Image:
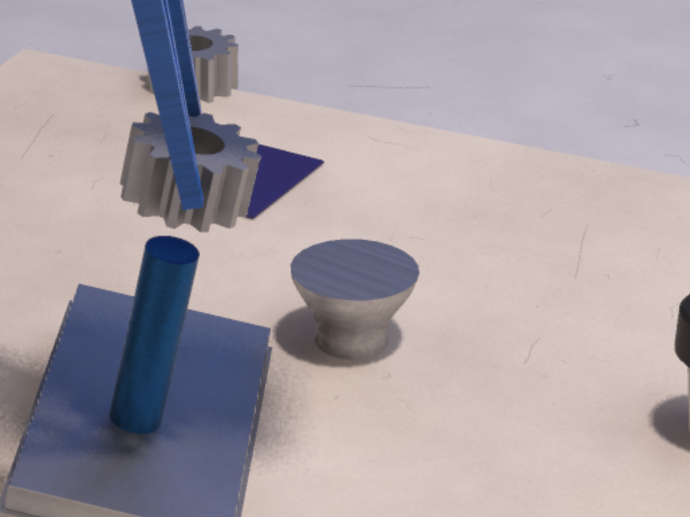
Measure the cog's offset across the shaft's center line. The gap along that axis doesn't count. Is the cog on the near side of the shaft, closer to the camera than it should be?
Yes
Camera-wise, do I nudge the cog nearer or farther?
farther
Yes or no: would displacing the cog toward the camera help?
No
